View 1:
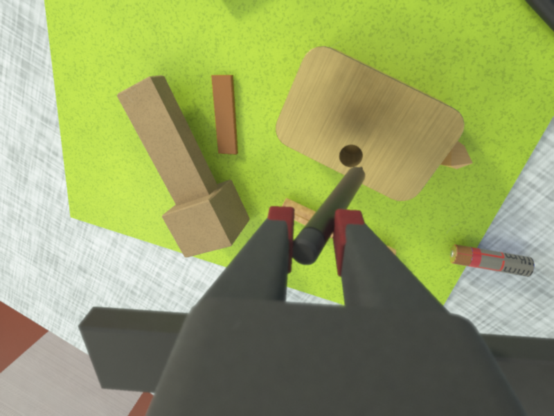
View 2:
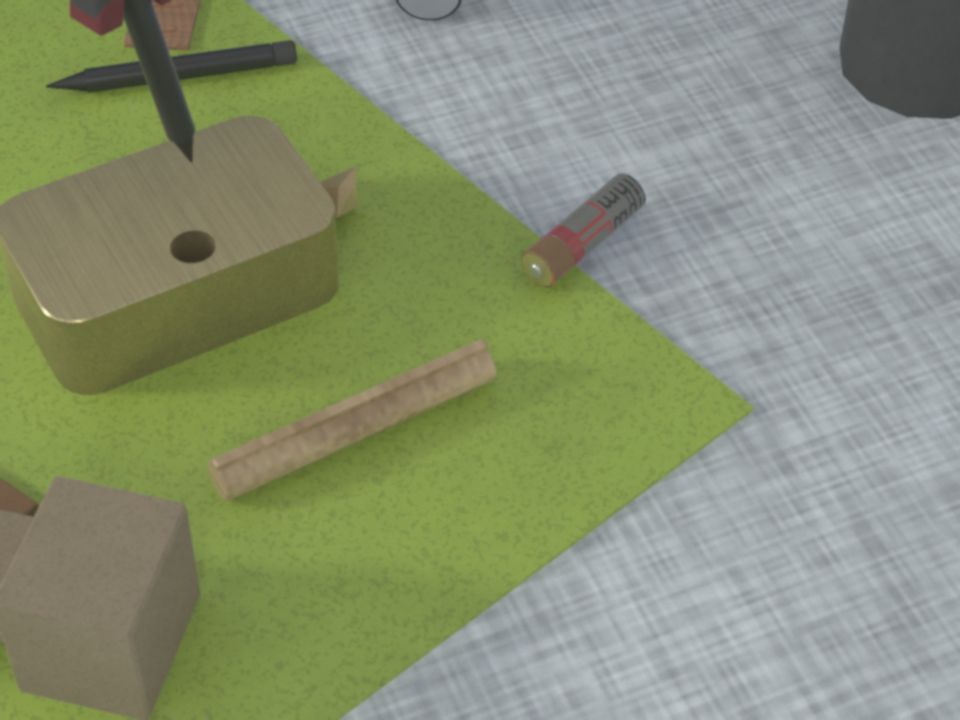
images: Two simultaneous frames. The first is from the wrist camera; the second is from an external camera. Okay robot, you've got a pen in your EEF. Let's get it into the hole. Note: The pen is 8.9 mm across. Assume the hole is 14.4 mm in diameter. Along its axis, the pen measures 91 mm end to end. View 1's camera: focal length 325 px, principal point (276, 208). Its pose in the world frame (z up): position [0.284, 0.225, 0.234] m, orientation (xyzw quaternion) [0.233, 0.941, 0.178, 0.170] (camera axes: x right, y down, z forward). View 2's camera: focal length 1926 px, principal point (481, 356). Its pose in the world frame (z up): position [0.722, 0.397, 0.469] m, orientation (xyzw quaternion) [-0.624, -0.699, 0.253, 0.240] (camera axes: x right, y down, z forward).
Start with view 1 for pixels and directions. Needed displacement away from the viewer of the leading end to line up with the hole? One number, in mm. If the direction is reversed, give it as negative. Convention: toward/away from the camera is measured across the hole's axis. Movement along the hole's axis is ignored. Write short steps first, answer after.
View 1: leading end at (361, 167), hole at (350, 156)
View 2: leading end at (191, 161), hole at (192, 246)
Let g be the gap along the axis, d the offset away from view 1's camera, and s the offset to the right in view 1
s ≈ 6.5 mm
In view 1 it looks 5.3 mm out along the axis: 0.27 g + 0.96 d - 0.06 s = 5.3
In view 2 it looks 25.6 mm out along the axis: 0.7 g - 0.52 d + 0.49 s = 25.6
Solving: g = 30.1 mm, d = -2.5 mm
Answer: 2.5
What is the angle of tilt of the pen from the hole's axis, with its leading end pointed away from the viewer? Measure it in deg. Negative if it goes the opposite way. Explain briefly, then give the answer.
Leading end at (361, 167)
50 mm back along its center line: (337, 202)
If it were straight, that would be at (360, 206)
The difference has a component of 1.3 px toward the viewer
At about 2.32 px/mm, that's 1.3 / 2.32 = 0.6 mm
Its tail end leans asin(0.6 / 50) = 1° that way, so its leading end points away from the viewer
Answer: 1
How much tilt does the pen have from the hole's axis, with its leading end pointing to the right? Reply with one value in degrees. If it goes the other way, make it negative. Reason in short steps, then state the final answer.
Leading end at (361, 167)
50 mm back along its center line: (337, 202)
If it were straight, that would be at (360, 206)
The difference has a component of 23.2 px to the left
At about 2.6 px/mm, that's 23.2 / 2.6 = 8.9 mm
Its tail end leans asin(8.9 / 50) = 10° that way, so its leading end points to the right
Answer: 10
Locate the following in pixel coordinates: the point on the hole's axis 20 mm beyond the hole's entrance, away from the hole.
(349, 165)
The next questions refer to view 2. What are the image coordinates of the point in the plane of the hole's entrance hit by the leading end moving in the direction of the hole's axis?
(200, 231)
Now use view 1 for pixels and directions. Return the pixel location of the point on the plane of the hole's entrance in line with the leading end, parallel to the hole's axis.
(362, 152)
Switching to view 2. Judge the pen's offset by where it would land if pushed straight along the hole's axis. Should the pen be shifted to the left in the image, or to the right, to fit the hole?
It should be shifted to the left.
